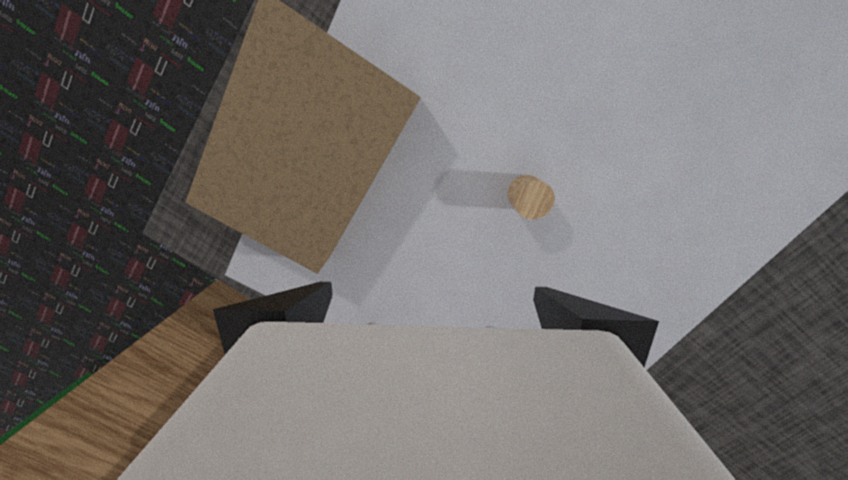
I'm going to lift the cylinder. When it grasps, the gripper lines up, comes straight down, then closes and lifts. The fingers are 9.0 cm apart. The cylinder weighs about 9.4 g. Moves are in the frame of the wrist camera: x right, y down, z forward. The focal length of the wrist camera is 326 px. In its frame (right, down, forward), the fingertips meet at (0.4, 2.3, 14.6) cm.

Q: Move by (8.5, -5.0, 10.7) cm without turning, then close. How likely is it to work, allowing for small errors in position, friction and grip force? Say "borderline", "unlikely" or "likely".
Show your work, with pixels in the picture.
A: Open fingertips: (480, 204) and (597, 205)
Their height above the table: 0.6 cm
Way in: clear.
The fingers overlap it by 2.0 cm from their tips.
Width at the pads: 2.7 cm
Once gripped, the pads press on it head-on.
Weight: about 9.4 g
Center of mass: (529, 196), 0.8 cm horizontally from the middle of where it's gripped
The pads can hold that.
Answer: likely

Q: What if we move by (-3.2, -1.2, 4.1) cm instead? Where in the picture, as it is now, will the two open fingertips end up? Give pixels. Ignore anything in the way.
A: (296, 257) and (453, 260)

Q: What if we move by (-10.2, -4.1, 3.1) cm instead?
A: (161, 204) and (325, 206)
